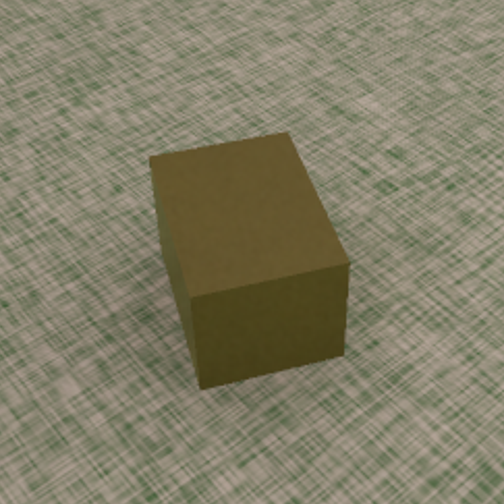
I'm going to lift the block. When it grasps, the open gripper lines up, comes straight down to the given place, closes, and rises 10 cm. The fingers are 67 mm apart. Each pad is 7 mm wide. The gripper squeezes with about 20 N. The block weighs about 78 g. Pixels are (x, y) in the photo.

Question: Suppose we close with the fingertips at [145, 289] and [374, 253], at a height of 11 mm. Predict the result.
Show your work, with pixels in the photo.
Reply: Way in: clear.
The fingers overlap it by 27 mm from their tips.
Width at the pads: 41 mm
Once gripped, the pads press on it head-on.
Weight: about 78 g
Center of mass: [245, 255], 1 mm horizontally from the middle of where it's gripped
The pads can hold that.
Answer: It's held firmly, and lifts cleanly.
